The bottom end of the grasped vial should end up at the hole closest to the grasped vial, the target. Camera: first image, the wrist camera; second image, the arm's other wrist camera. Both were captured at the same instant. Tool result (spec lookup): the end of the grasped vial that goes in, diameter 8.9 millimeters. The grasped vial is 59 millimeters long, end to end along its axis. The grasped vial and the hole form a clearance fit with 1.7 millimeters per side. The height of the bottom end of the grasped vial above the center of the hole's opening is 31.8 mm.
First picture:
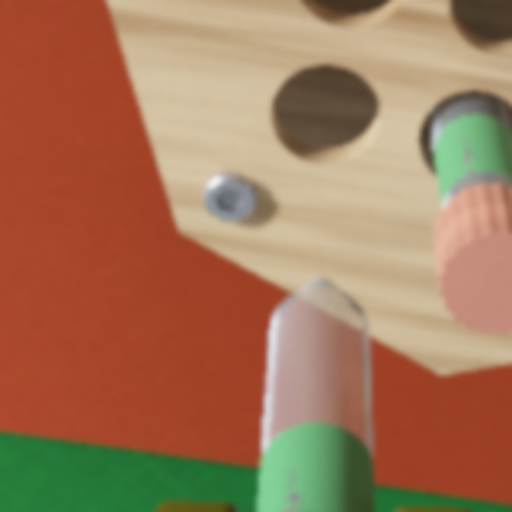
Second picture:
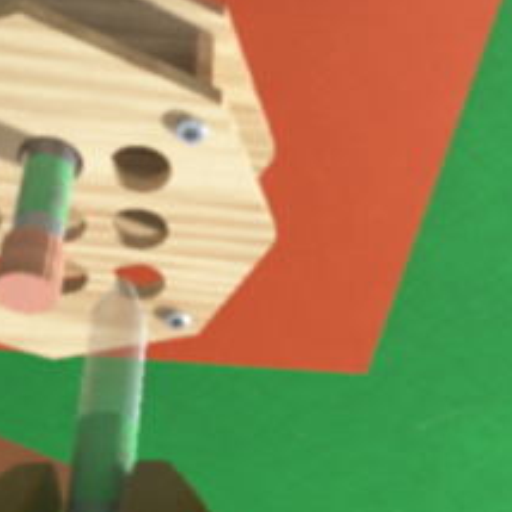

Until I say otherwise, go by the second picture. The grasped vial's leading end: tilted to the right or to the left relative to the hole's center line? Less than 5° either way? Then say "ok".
ok
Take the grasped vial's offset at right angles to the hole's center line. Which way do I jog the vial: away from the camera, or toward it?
away
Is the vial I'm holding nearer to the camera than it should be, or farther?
It's nearer than it should be.
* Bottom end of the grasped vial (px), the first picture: (321, 287)
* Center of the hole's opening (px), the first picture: (325, 115)
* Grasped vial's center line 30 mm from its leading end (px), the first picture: (316, 475)
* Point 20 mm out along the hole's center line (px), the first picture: (324, 194)
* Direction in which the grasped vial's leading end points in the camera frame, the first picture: [0.02, -0.65, 0.76]
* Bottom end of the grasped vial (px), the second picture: (123, 281)
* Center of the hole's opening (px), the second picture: (139, 169)
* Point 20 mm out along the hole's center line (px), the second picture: (131, 246)
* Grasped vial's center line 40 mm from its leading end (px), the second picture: (99, 492)
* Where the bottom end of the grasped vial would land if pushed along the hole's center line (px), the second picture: (137, 153)
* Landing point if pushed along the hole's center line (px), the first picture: (324, 148)
